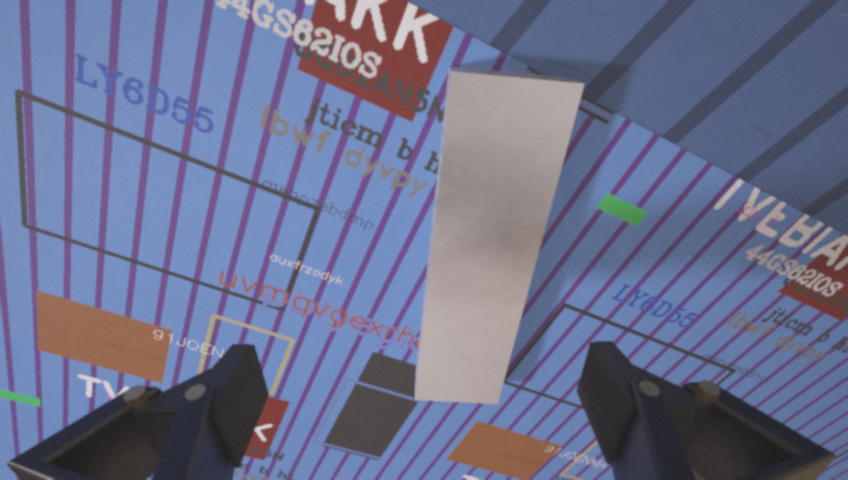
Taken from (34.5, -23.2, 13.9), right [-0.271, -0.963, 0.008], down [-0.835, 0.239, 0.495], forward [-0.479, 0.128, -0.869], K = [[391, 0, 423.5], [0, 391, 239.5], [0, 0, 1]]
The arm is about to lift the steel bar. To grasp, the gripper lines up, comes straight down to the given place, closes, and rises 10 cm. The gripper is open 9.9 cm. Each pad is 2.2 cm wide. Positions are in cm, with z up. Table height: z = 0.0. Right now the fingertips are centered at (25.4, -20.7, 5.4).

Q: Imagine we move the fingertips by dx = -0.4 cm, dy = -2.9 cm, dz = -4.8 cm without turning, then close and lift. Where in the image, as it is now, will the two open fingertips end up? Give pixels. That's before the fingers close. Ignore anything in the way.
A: (373, 271) and (613, 270)

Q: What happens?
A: It's held firmly, and lifts cleanly.
